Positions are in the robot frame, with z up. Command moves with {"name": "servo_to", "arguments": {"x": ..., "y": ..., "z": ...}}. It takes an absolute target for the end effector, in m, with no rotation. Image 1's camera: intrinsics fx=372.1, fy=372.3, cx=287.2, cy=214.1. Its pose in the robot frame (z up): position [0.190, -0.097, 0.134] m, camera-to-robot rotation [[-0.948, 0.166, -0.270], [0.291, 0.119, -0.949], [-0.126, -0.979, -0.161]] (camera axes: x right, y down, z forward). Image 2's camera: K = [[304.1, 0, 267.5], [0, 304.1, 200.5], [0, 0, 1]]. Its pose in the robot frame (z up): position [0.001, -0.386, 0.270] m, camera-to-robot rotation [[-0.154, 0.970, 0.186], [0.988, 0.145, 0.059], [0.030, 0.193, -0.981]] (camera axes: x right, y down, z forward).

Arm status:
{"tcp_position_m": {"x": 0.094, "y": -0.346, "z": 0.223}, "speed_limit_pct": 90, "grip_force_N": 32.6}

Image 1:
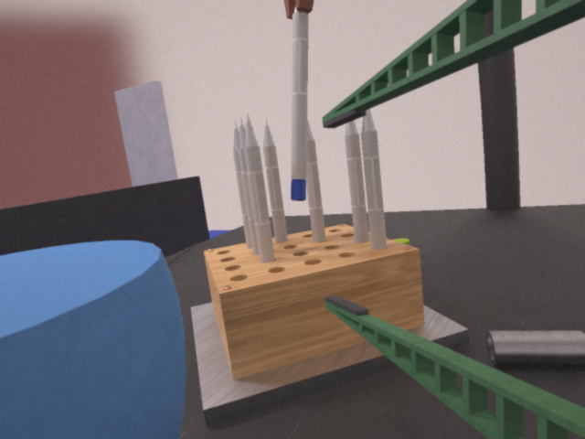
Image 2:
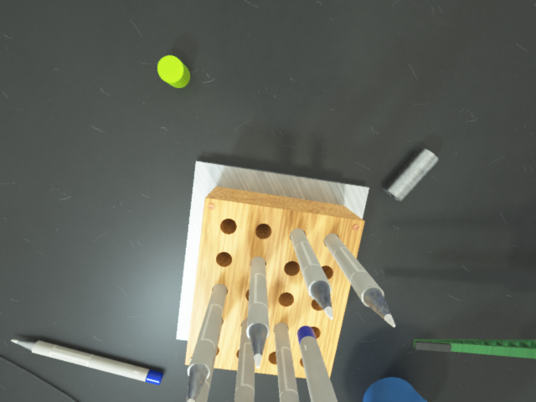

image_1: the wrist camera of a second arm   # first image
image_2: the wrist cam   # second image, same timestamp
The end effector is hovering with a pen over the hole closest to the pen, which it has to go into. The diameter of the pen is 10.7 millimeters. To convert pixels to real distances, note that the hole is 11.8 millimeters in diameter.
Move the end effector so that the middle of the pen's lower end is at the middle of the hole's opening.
{"name": "servo_to", "arguments": {"x": 0.095, "y": -0.354, "z": 0.183}}
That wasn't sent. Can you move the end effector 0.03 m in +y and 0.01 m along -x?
{"name": "servo_to", "arguments": {"x": 0.084, "y": -0.316, "z": 0.223}}
